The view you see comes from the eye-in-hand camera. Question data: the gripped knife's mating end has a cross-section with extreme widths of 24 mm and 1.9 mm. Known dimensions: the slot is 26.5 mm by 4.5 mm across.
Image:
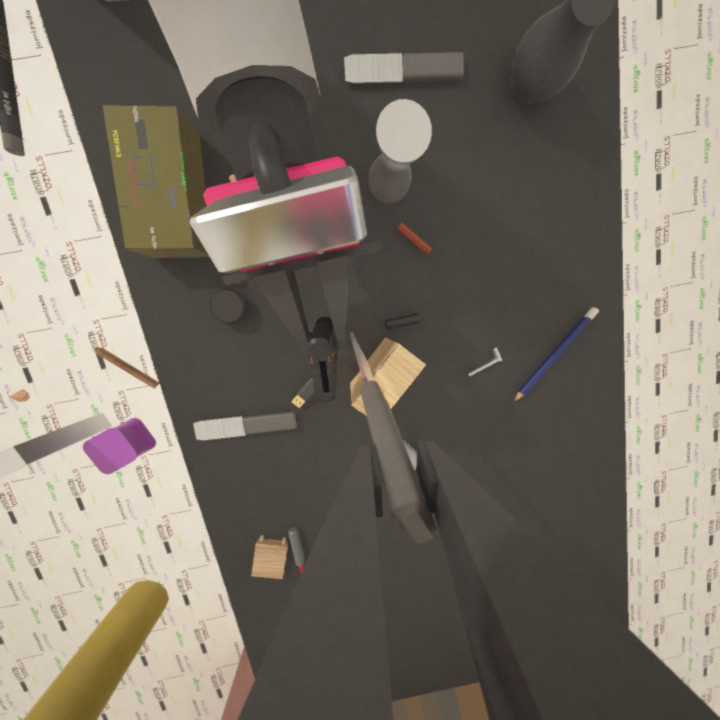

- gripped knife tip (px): (357, 344)
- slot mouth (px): (324, 378)
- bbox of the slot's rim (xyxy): [319, 361, 329, 393]
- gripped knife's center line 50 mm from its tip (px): (371, 386)
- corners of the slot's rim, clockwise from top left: (319, 362), (325, 361), (329, 393), (323, 393)
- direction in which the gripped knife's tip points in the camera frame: [-0.15, -0.49, 0.86]
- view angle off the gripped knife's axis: 27°
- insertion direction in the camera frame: [-0.05, -0.43, 0.90]
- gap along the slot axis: 3.4 mm
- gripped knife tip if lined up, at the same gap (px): (324, 380)
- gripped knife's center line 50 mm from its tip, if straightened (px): (361, 380)
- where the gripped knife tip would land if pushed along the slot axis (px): (357, 342)
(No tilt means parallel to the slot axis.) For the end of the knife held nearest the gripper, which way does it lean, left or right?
right
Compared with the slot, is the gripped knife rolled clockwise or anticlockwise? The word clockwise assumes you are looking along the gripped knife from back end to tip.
anticlockwise
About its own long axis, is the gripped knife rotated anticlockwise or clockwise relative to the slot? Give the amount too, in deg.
anticlockwise, 21°
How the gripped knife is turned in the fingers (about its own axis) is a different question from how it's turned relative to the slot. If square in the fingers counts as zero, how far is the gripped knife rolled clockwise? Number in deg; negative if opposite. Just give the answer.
-21
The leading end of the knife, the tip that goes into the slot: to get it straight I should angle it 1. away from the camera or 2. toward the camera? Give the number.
1
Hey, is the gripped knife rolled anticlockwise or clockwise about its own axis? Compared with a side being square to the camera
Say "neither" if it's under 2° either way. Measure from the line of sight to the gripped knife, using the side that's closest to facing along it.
anticlockwise
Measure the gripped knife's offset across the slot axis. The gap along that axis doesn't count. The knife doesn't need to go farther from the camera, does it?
Yes, it does.
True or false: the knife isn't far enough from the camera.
True
